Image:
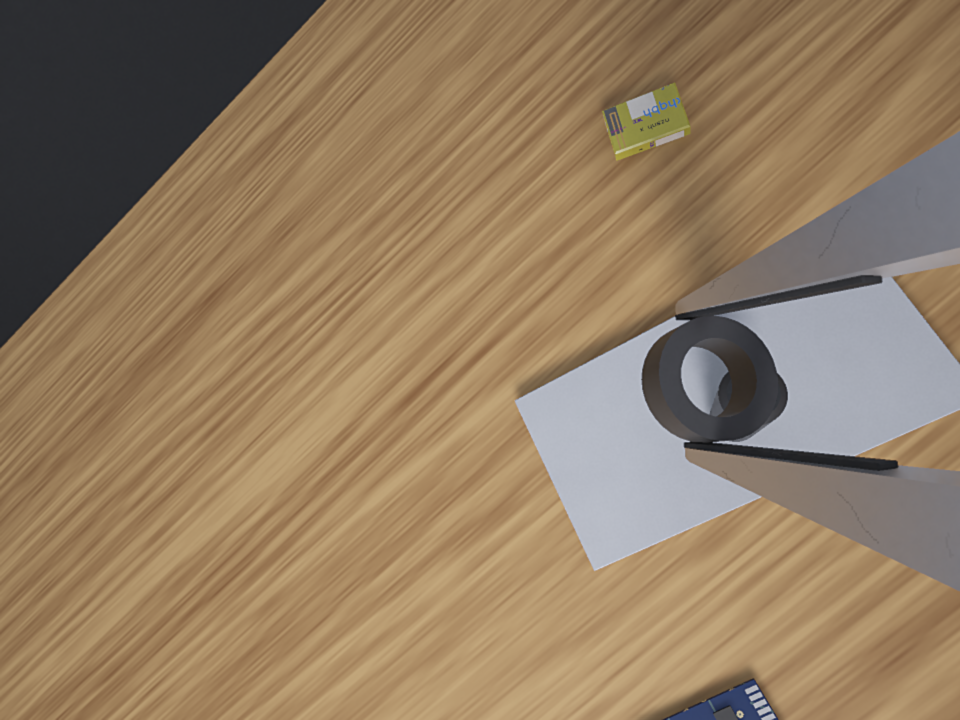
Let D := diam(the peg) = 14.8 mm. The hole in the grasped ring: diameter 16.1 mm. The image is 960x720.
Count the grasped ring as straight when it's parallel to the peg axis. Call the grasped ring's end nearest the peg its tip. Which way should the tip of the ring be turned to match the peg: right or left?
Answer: Right

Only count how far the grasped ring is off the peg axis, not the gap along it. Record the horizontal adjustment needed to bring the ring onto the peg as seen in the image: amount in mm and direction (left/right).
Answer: 12.3 mm right

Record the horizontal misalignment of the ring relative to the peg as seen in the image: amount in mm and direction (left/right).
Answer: 12.3 mm left

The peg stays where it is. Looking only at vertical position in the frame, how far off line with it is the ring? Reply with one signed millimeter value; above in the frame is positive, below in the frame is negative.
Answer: +0.8 mm
